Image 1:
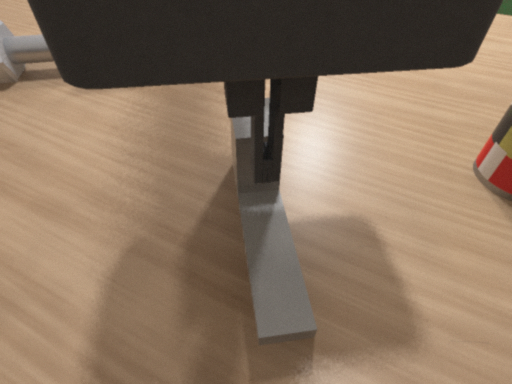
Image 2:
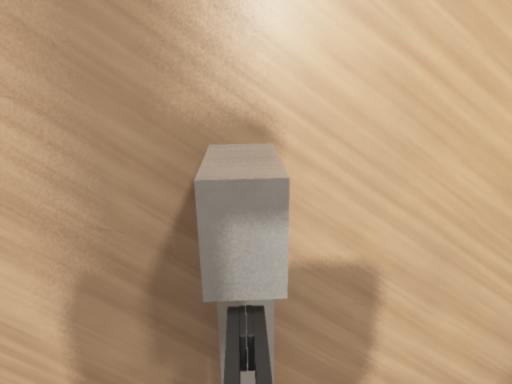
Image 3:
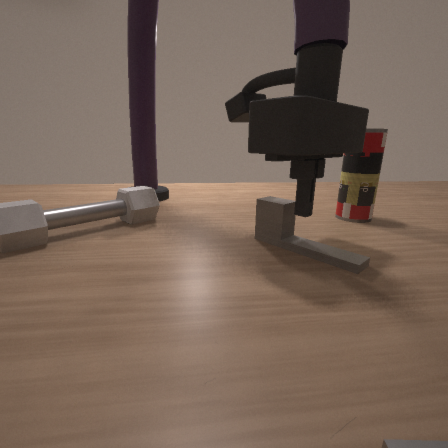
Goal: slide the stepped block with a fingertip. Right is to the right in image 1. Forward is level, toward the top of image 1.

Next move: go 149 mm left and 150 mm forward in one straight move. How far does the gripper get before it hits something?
About 13 mm
